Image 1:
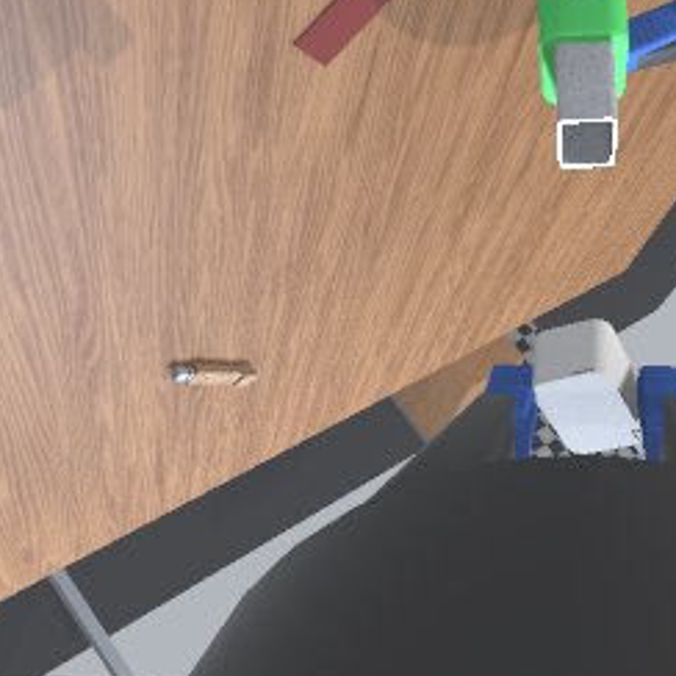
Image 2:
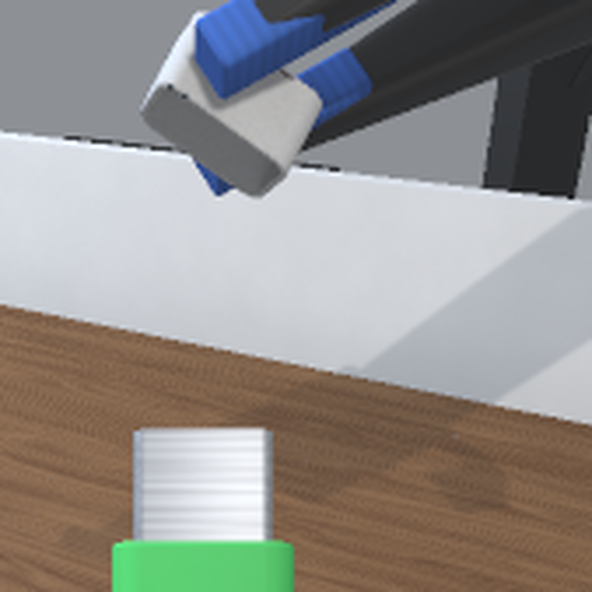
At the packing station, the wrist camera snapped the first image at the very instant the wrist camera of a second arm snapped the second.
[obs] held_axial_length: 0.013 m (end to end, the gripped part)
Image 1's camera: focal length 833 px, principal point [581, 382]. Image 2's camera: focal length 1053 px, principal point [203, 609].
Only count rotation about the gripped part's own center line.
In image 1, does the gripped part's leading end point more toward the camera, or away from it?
away
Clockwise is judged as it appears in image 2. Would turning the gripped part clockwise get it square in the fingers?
no
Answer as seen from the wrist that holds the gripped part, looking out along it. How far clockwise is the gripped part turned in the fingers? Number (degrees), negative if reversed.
-21
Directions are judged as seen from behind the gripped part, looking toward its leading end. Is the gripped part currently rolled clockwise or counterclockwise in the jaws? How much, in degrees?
counterclockwise, 21 deg
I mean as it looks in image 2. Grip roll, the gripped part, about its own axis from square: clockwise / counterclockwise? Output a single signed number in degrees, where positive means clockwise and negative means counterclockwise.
21
